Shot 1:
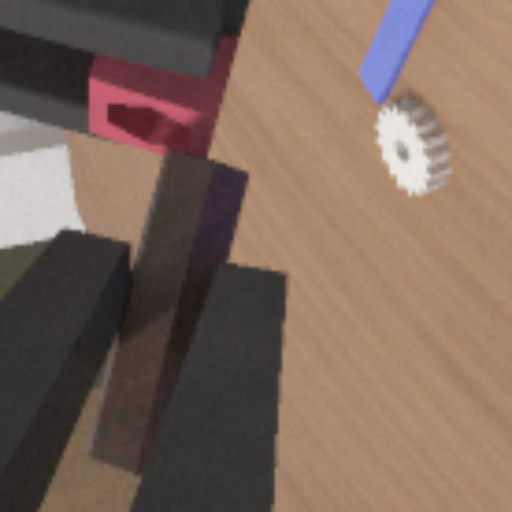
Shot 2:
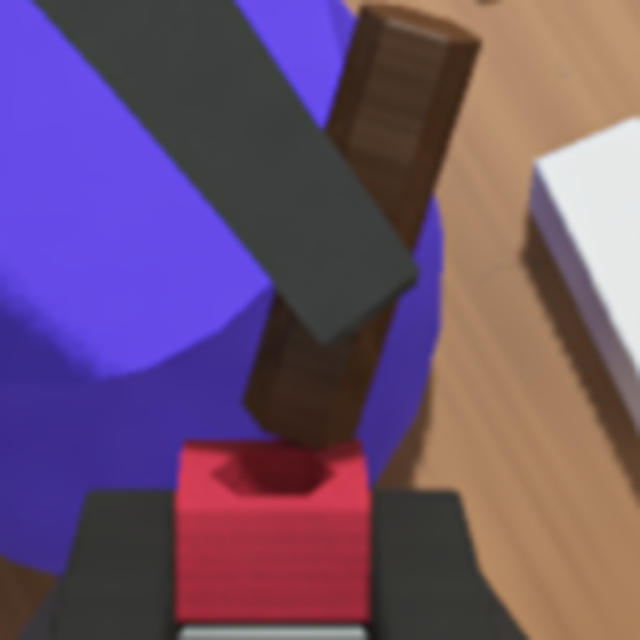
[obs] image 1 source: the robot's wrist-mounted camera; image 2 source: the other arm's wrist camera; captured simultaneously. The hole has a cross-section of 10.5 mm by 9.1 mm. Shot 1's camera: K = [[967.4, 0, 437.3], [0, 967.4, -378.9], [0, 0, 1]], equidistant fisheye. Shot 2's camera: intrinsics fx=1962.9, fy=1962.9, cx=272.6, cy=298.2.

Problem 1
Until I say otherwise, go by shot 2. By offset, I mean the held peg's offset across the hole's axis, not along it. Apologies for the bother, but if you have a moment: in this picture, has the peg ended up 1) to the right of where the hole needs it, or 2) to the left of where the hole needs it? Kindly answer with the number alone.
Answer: 1
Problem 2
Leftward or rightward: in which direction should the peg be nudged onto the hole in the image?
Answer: Leftward
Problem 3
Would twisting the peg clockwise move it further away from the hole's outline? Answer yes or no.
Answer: Yes
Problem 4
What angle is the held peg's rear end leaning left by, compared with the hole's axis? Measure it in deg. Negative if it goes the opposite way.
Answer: -16
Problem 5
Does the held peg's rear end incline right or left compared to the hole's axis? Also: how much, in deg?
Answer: right, 16°
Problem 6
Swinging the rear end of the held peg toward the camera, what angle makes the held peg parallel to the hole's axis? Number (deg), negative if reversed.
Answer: 0
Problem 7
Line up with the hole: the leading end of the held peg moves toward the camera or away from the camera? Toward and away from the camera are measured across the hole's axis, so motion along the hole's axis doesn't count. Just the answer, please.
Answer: toward
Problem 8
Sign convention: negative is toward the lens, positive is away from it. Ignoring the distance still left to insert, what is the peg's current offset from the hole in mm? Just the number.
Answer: 7
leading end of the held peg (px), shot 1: [206, 162]
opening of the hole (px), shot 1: [149, 126]
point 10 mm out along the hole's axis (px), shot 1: [123, 208]
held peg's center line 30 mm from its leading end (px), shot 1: [139, 421]
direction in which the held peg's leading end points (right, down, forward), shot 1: [0.17, -0.74, 0.64]
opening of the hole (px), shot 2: [273, 473]
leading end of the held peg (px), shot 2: [296, 424]
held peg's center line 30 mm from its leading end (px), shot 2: [402, 83]
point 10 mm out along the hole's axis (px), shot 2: [273, 356]
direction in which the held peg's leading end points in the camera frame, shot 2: [-0.27, 0.91, 0.32]
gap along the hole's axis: 1 mm
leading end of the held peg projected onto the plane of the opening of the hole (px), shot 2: [296, 440]
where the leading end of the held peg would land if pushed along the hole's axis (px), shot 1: [209, 151]
